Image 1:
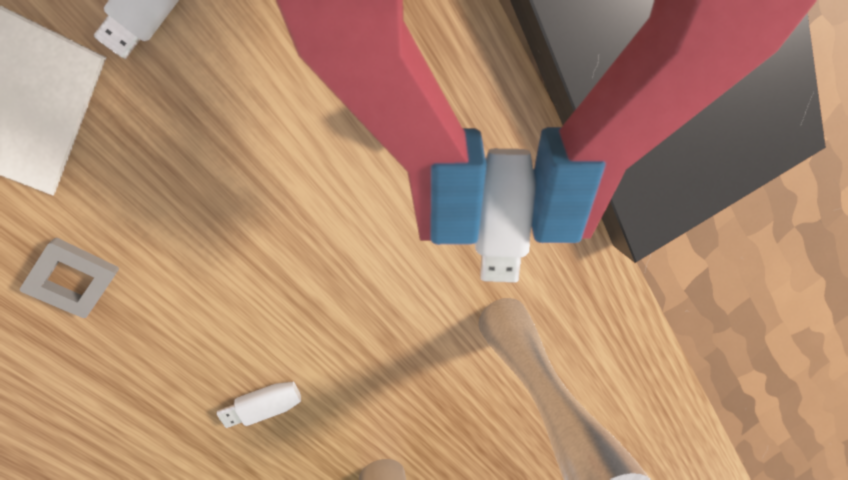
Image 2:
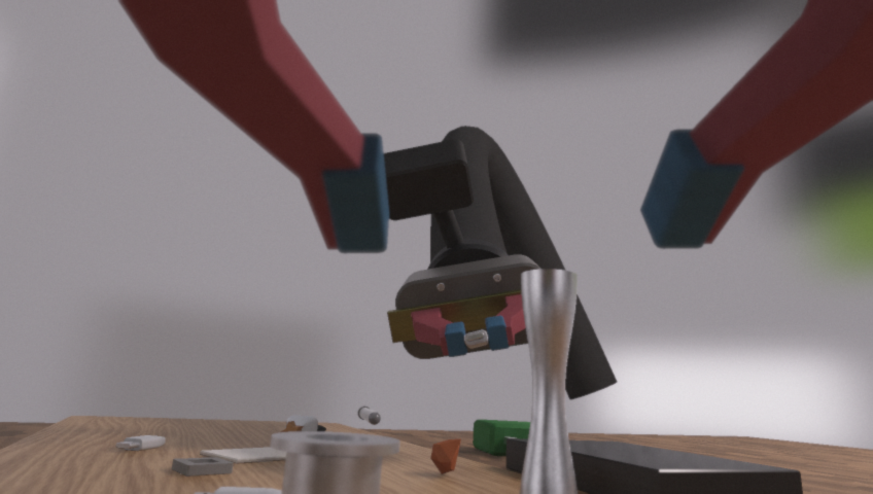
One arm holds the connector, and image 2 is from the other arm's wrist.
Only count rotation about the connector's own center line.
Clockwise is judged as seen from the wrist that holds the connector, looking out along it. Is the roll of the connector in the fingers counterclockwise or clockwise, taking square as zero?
clockwise
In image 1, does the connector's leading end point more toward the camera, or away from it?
away
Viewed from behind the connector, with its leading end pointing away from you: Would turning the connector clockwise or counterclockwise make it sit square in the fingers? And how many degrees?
counterclockwise, 5 deg
